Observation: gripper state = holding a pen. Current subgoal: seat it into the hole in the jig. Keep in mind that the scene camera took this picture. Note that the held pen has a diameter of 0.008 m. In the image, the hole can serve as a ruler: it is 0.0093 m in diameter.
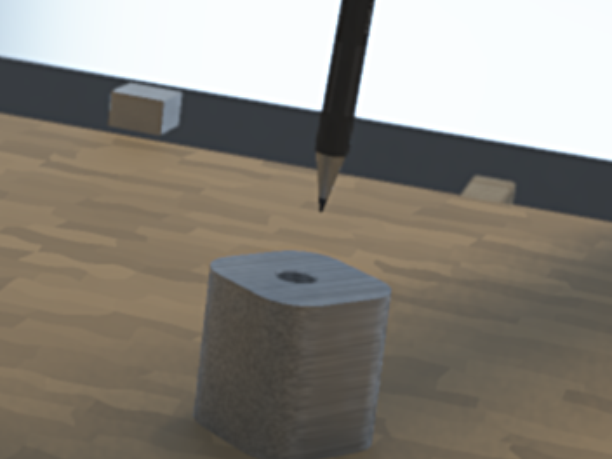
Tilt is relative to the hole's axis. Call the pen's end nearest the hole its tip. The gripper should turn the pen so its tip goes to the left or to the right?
So the tip goes to the right.
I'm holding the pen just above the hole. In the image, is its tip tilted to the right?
No
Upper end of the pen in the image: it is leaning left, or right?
right
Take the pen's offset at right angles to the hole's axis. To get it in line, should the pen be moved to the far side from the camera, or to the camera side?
To the camera side, 5 mm.
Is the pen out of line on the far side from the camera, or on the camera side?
On the far side from the camera, 5 mm.
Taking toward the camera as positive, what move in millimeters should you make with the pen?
5 mm
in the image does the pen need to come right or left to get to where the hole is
left
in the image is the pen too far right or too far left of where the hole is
too far right
